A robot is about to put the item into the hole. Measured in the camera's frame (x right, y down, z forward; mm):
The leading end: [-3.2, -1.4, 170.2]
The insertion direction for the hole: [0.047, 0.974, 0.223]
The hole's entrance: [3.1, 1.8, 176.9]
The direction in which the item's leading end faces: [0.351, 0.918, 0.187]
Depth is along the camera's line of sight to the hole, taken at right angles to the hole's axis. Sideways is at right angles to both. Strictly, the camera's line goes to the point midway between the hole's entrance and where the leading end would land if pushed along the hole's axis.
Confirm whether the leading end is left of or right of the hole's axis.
Left

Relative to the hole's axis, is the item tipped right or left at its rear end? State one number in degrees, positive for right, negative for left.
-18

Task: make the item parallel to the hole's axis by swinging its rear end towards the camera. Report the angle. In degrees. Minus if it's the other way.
2

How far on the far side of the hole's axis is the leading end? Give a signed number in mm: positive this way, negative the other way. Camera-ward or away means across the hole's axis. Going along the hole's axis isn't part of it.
-5.8
